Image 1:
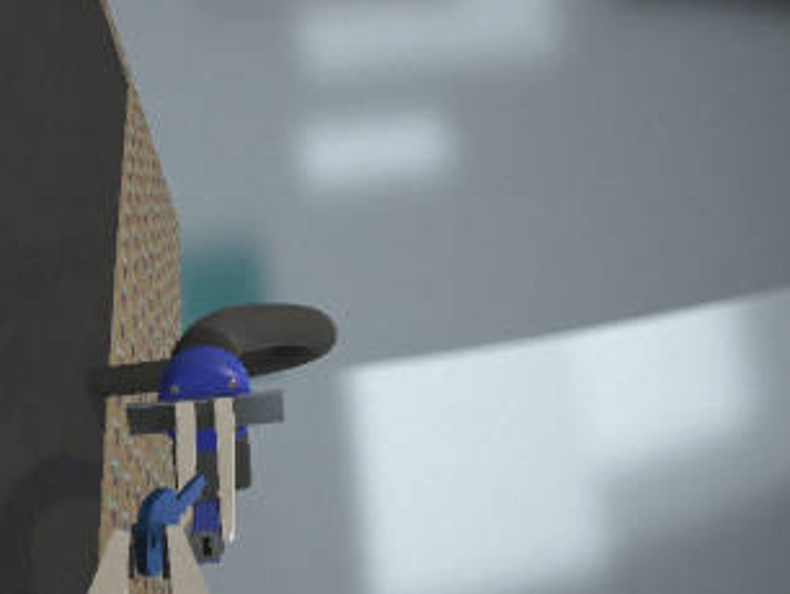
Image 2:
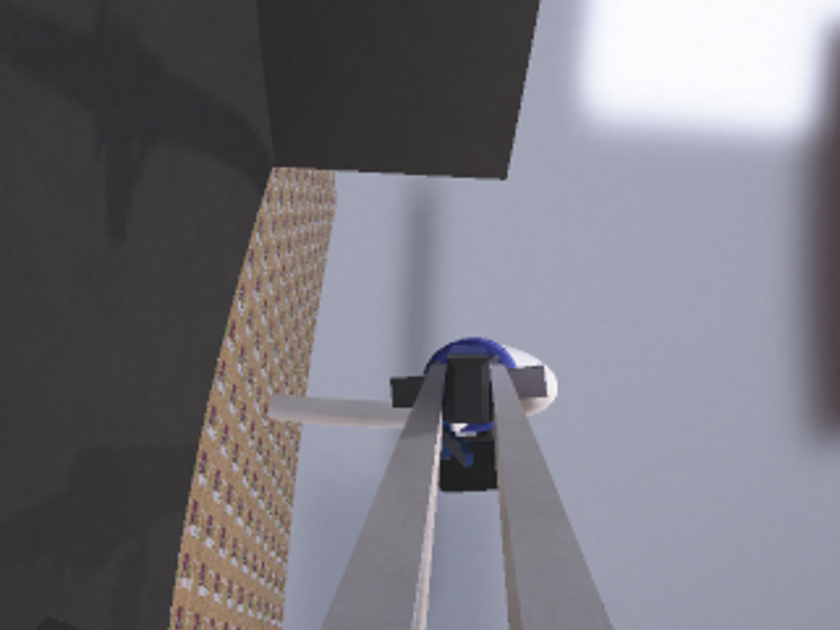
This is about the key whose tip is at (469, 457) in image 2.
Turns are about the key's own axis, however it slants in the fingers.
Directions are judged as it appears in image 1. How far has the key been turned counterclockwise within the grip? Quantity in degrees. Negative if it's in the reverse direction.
1
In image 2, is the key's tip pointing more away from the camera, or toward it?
Toward
